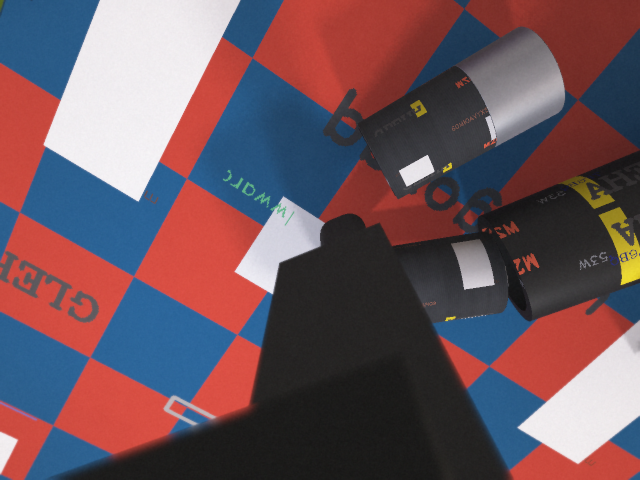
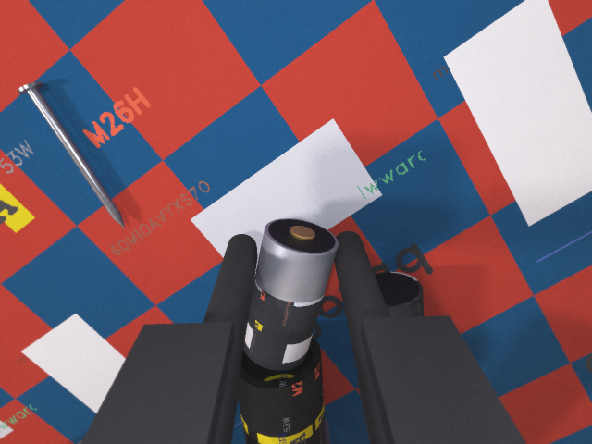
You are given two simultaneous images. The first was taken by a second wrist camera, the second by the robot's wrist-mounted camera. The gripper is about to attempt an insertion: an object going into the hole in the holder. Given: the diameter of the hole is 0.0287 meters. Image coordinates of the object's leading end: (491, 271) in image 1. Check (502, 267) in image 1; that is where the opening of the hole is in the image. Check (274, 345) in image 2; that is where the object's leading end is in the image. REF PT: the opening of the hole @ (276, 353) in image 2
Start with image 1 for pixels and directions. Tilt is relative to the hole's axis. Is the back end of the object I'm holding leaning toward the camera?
Yes.
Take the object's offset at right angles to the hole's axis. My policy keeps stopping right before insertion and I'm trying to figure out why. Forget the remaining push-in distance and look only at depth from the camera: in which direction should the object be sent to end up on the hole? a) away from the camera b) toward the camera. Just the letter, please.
b
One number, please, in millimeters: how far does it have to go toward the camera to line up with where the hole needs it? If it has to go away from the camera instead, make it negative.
+1.0 mm
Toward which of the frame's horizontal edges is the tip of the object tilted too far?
Toward the bottom edge
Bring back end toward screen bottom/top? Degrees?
Toward screen bottom, 12.0°
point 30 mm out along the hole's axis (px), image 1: (411, 302)
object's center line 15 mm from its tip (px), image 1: (443, 279)
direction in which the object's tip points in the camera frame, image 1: [0.99, -0.16, -0.05]
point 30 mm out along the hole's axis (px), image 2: (269, 288)
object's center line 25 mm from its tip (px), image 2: (287, 294)
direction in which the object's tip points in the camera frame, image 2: [-0.21, 0.89, 0.40]
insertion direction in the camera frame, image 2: [0.07, 0.93, 0.36]
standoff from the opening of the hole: 3.5 mm
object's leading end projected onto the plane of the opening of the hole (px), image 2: (275, 352)
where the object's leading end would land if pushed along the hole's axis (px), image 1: (502, 267)
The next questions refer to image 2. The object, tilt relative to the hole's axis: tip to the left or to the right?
left
